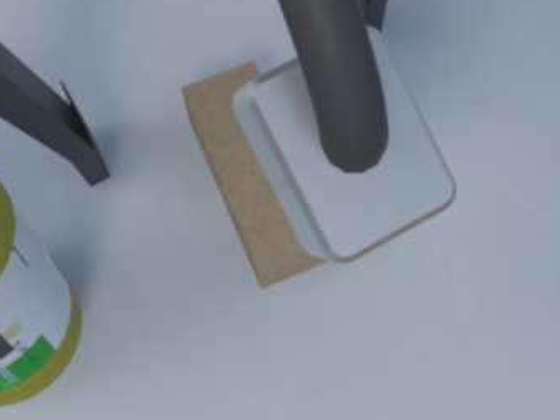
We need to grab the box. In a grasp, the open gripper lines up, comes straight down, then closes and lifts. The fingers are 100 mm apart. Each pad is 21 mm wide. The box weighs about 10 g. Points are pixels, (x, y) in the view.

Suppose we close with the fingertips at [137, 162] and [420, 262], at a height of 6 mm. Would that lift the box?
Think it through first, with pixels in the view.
Way in: clear.
The fingers overlap it by 19 mm from their tips.
Width at the pads: 43 mm
Once gripped, the pads press on it head-on.
Weight: about 10 g
Center of mass: [257, 173], 11 mm horizontally from the middle of where it's gripped
The pads can hold that.
Answer: Yes.
